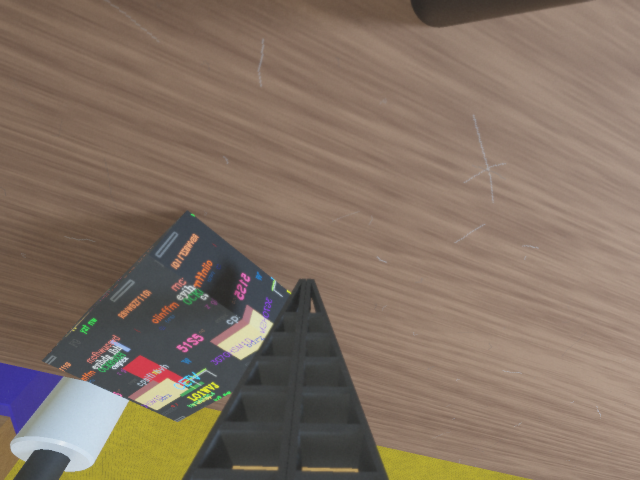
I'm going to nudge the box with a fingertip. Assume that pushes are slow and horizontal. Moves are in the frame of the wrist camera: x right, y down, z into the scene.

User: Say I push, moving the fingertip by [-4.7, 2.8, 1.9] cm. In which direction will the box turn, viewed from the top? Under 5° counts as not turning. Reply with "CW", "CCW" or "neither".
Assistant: neither
